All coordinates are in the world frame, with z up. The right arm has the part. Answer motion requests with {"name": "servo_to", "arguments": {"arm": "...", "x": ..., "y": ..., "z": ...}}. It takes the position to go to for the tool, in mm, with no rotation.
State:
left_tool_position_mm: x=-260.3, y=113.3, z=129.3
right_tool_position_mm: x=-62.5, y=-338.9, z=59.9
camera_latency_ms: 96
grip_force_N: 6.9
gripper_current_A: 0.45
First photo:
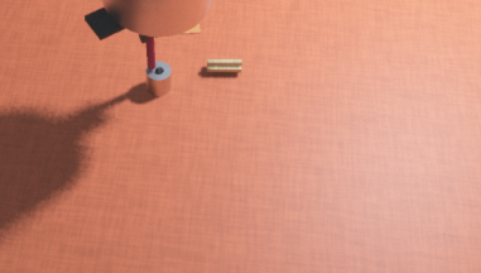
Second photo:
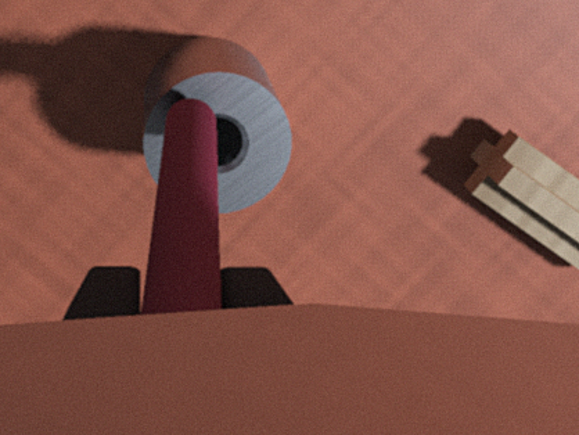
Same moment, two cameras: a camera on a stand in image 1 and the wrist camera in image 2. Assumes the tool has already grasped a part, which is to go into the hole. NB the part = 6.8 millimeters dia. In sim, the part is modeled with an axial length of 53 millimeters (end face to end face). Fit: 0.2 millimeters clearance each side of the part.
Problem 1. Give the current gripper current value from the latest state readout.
0.45 A
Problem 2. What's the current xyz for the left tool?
x=-260.3, y=113.3, z=129.3
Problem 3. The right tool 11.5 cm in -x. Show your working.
Now at x=-62.5, y=-338.9, z=59.9
Move by x=-115.0, y=0.0, z=0.0
x: -62.5 - 115.0 = -177.5
y: -338.9 + 0.0 = -338.9
z: 59.9 + 0.0 = 59.9
So: {"name": "servo_to", "arguments": {"arm": "right", "x": -177.5, "y": -338.9, "z": 59.9}}
